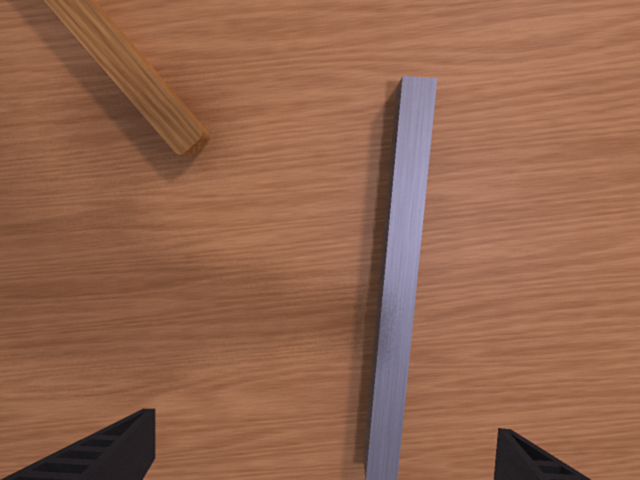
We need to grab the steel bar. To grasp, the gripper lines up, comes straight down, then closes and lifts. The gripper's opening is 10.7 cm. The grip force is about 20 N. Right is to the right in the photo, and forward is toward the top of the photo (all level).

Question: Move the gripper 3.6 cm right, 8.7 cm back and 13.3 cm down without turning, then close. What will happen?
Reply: It swings in the fingers, since they grip too far from its center of mass.
